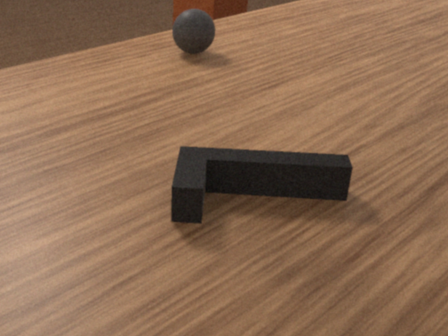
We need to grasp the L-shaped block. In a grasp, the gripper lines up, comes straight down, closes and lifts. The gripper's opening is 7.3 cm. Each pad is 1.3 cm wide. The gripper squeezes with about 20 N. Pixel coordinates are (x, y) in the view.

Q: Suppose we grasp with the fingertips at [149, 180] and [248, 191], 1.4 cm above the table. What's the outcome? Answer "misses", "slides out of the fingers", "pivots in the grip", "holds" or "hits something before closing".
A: holds
